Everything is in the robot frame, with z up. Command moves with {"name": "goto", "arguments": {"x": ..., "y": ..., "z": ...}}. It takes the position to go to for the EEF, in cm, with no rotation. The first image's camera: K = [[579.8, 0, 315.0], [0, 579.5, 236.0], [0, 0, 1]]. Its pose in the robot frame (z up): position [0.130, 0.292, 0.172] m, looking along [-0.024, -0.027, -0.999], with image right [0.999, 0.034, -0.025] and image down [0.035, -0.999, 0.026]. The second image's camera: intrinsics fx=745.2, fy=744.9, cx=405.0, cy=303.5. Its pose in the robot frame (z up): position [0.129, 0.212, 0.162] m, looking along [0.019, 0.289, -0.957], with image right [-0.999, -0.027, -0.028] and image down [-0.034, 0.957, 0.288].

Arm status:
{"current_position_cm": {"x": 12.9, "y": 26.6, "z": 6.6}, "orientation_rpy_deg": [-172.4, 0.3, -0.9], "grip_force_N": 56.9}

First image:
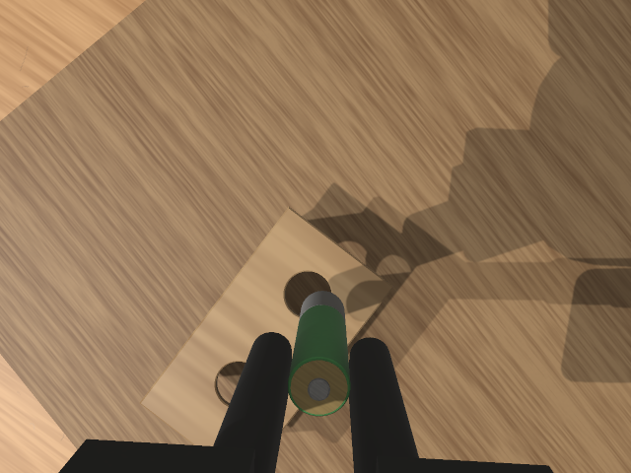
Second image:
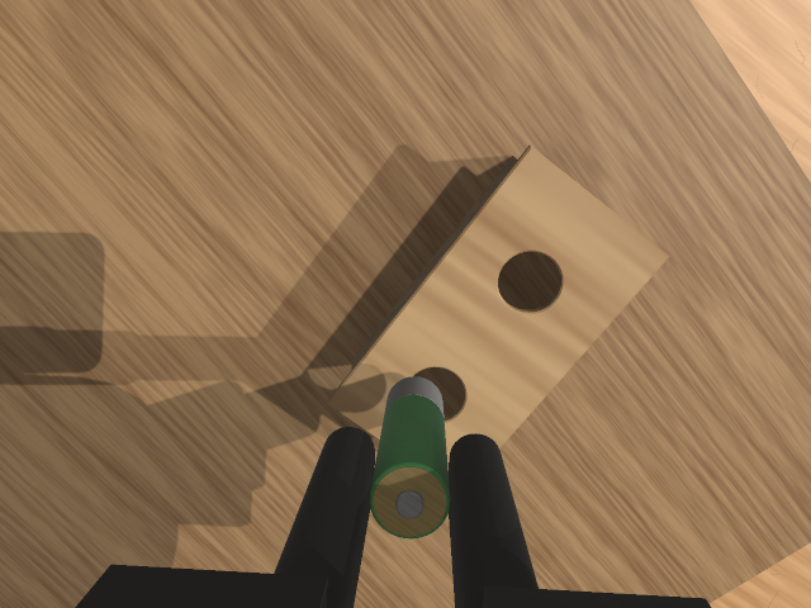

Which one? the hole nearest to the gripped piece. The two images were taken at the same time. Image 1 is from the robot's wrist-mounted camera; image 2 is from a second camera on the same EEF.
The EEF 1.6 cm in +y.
{"name": "goto", "arguments": {"x": 12.9, "y": 28.2, "z": 6.6}}
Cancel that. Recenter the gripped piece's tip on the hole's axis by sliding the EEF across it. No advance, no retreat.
{"name": "goto", "arguments": {"x": 12.5, "y": 26.9, "z": 6.6}}
